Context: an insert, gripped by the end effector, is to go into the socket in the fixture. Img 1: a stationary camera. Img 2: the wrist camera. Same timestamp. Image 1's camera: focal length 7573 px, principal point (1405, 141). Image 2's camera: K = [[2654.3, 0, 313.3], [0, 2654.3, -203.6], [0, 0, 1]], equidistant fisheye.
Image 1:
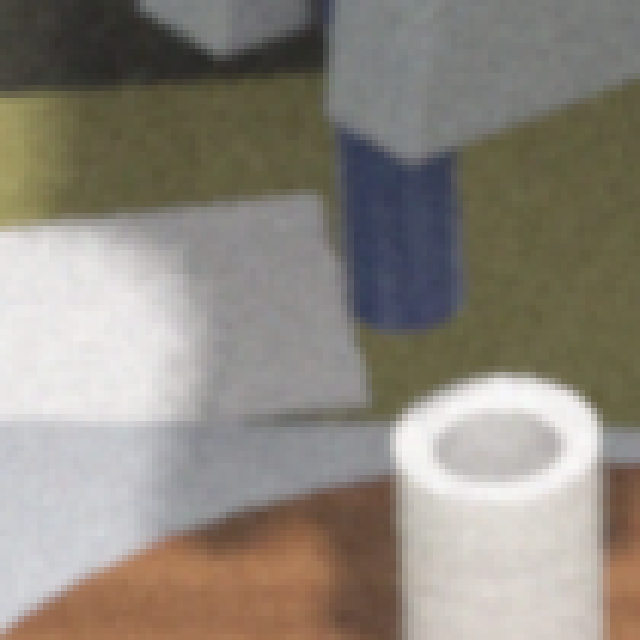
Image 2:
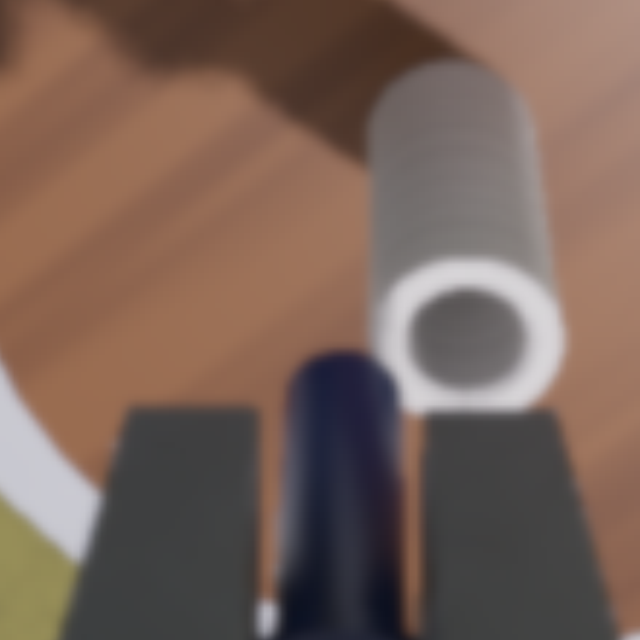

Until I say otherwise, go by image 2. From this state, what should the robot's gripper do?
Move the insert 8.0 mm to the right. Then push it straight in.
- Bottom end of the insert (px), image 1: (404, 297)
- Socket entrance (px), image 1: (497, 439)
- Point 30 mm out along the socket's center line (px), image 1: (480, 41)
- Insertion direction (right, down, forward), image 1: [-0.04, 0.82, 0.57]
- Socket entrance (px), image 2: (466, 343)
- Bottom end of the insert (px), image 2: (344, 399)
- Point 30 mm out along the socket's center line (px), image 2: (485, 619)
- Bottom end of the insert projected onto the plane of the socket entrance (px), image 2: (344, 342)
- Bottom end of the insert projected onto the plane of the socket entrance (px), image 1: (409, 386)
